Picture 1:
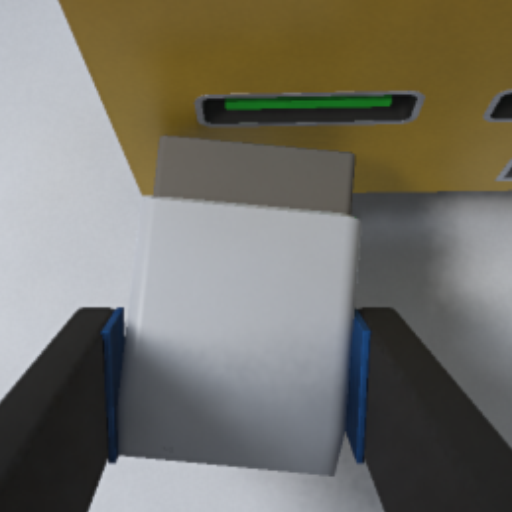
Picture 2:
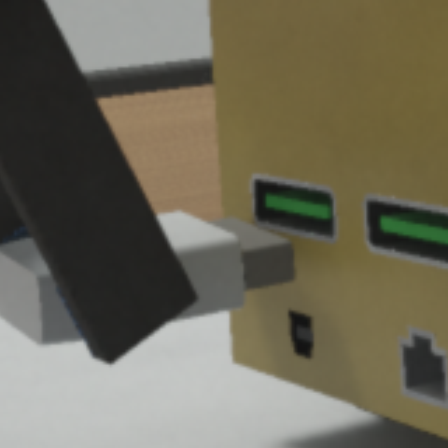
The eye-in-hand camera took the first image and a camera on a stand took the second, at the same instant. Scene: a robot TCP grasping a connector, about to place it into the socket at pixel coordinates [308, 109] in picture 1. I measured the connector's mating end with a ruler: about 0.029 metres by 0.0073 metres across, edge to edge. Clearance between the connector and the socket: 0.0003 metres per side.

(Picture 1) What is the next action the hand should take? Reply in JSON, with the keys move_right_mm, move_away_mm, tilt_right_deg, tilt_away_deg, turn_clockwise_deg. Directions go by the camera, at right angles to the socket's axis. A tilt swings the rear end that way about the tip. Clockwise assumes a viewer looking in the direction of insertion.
{"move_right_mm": 7.4, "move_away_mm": -7.6, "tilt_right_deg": 6, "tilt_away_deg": -2, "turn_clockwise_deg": -2}
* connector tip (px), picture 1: [257, 152]
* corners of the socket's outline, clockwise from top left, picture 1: [200, 98], [419, 94], [409, 120], [205, 124]
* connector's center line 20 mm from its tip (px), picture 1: [244, 282]
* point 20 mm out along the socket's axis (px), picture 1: [309, 247]
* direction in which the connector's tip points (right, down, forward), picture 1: [0.10, -0.99, 0.11]
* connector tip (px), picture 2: [262, 247]
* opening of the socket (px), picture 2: [292, 207]
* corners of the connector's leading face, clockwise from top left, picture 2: [231, 215], [293, 241], [296, 282], [234, 254]
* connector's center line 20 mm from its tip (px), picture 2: [160, 267]
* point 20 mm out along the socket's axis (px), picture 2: [194, 223]
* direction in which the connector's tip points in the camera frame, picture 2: [0.89, -0.07, 0.45]
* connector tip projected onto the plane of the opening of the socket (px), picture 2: [276, 245]
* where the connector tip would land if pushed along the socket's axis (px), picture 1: [257, 134]
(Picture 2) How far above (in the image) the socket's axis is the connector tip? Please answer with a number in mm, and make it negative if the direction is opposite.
-6.2
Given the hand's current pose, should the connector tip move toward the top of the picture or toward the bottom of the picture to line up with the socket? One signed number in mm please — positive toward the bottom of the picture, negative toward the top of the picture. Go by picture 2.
-6.2
